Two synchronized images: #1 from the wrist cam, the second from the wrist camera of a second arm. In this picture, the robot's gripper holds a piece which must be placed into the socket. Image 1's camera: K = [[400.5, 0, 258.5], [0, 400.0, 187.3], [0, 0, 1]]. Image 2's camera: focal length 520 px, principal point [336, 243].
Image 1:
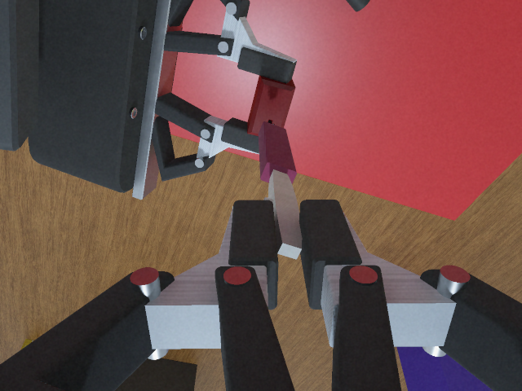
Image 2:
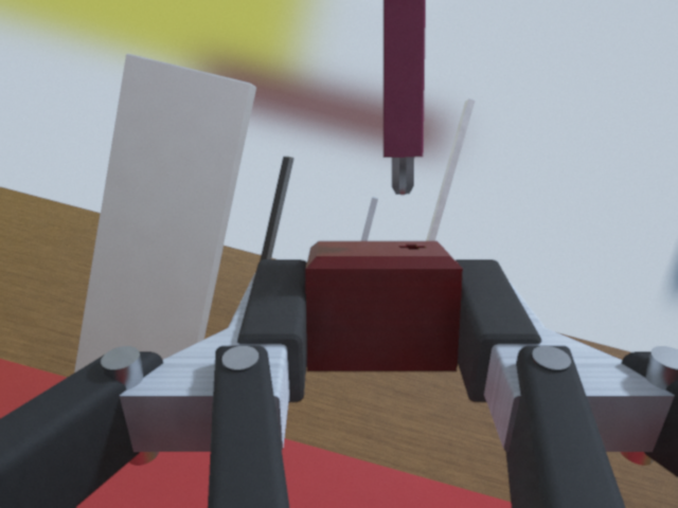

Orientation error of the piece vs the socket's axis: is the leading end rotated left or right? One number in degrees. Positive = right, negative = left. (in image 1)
-0.3
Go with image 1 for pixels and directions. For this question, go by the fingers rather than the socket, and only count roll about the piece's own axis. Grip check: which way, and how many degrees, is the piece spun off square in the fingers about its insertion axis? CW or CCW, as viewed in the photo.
CW 20.7°
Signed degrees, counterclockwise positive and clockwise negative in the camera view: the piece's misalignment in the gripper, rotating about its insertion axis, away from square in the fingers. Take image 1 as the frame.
-20.7°
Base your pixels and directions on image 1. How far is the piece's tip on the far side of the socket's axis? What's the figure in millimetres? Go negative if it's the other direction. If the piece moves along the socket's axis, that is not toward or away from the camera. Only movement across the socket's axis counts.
-2
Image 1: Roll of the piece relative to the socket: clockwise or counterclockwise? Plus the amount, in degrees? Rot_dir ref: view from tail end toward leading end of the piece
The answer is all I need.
Clockwise, 6.4°
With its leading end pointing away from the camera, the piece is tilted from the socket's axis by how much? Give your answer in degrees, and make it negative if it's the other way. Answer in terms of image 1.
1.1
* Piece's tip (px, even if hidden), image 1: [271, 127]
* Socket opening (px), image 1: [269, 124]
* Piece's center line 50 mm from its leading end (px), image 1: [279, 178]
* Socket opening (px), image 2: [412, 246]
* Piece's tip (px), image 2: [402, 194]
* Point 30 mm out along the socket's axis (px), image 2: [418, 61]
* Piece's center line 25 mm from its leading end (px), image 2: [403, 34]
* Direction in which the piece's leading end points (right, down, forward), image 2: [0.02, 0.98, 0.22]
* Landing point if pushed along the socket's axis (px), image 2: [401, 246]
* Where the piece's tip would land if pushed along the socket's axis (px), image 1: [270, 120]
